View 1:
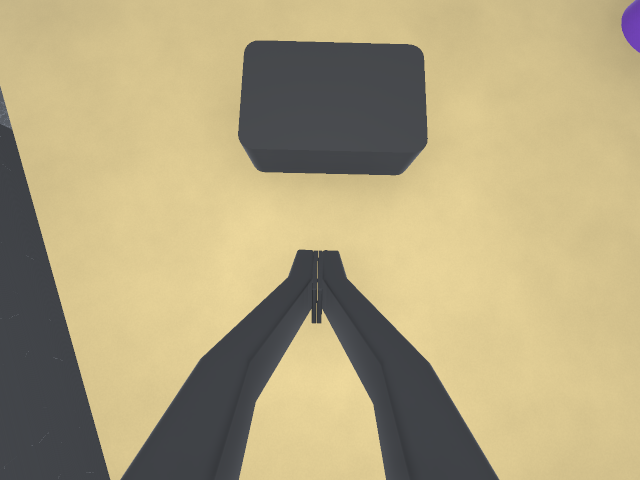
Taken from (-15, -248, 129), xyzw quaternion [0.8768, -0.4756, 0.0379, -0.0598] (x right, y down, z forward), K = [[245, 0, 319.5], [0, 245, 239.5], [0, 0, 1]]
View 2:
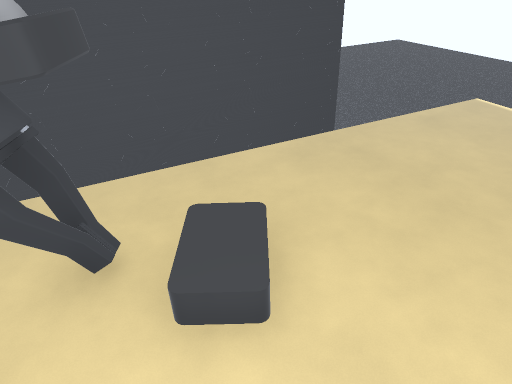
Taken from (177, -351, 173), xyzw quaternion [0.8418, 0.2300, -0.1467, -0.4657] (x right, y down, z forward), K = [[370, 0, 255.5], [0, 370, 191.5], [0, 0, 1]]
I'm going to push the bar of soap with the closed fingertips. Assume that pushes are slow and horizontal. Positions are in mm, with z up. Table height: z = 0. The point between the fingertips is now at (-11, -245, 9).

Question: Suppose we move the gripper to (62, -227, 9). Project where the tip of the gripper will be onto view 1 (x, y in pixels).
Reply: (363, 130)

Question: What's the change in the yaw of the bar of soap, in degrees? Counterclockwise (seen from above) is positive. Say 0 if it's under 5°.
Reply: 18

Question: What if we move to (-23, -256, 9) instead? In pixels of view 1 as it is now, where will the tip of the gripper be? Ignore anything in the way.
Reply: (323, 297)

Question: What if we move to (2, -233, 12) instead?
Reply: (312, 228)

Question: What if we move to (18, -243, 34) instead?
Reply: (353, 198)
